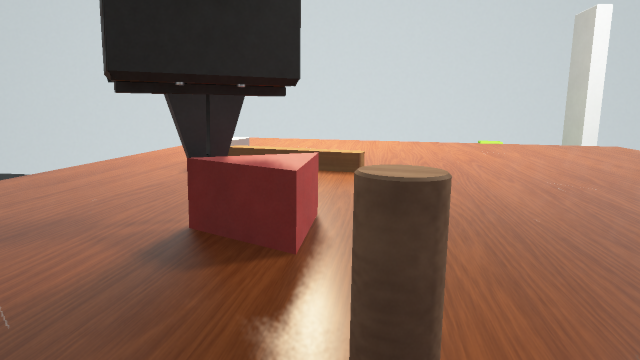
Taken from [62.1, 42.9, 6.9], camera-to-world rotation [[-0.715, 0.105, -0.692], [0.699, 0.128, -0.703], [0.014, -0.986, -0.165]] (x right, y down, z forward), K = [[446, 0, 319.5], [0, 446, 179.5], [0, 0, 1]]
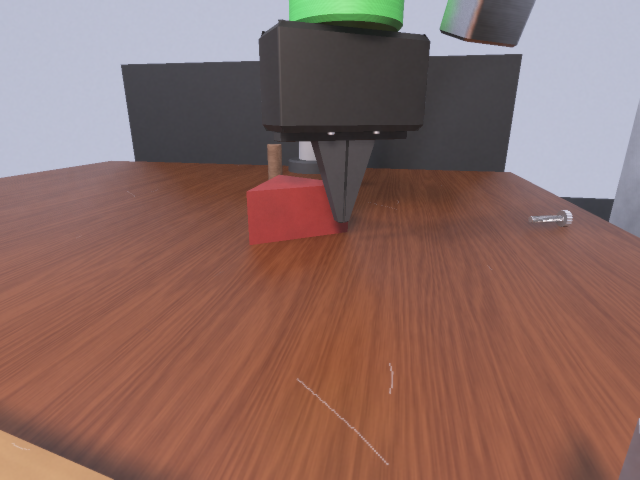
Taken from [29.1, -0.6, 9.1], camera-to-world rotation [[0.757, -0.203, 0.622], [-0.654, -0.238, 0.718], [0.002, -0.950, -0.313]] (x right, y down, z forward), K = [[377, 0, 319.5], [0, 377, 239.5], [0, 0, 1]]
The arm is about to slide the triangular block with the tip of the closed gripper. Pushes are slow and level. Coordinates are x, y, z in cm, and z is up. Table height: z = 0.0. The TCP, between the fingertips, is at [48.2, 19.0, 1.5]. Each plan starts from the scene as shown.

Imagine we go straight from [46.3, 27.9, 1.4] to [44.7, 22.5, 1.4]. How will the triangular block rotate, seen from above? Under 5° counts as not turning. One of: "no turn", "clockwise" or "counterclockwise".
counterclockwise

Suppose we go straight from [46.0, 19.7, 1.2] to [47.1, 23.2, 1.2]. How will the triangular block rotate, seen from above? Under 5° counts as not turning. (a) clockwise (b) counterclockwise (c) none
c

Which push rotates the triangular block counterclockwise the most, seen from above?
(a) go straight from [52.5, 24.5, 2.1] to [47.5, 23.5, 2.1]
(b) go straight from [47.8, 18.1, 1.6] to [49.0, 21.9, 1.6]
(b)

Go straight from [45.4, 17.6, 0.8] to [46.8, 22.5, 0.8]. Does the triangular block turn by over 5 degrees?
No.
